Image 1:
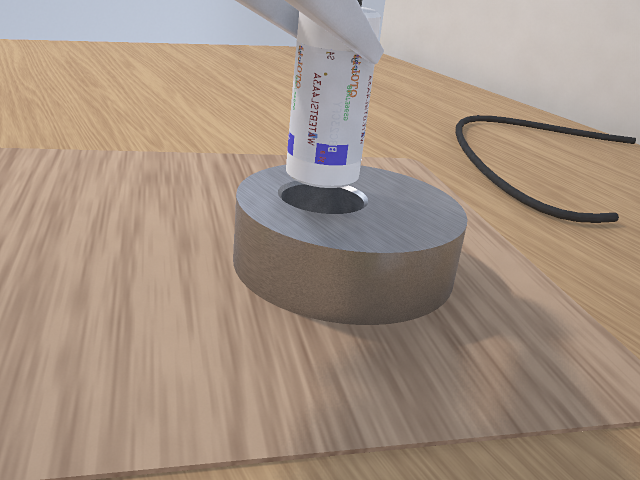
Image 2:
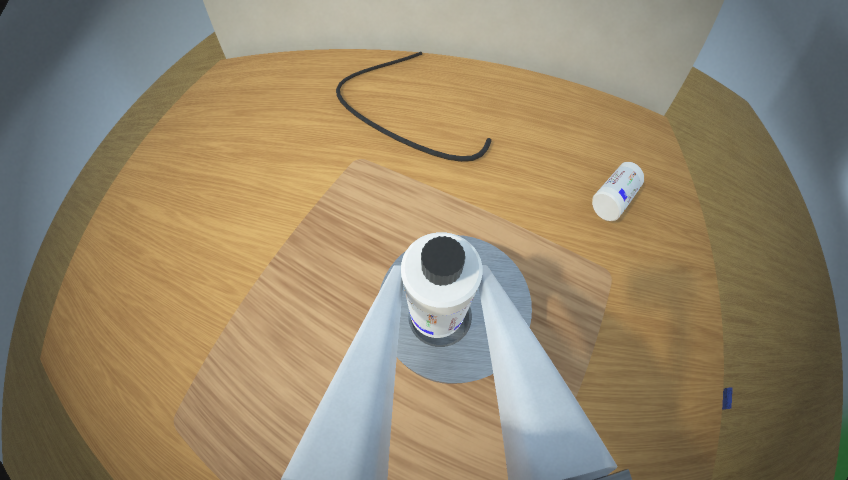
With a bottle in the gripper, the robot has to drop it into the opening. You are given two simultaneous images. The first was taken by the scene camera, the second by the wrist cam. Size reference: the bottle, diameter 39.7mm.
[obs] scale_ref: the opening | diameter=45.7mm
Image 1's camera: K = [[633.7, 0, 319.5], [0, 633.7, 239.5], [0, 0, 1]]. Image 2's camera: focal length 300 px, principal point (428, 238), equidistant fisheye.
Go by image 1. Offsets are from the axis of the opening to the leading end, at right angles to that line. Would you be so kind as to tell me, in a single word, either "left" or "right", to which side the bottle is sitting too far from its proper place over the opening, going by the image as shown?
left

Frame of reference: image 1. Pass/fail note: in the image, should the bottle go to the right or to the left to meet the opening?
To the right

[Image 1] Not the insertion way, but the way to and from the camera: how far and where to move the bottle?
1.9 mm closer to the camera

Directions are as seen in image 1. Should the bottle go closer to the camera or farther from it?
Closer
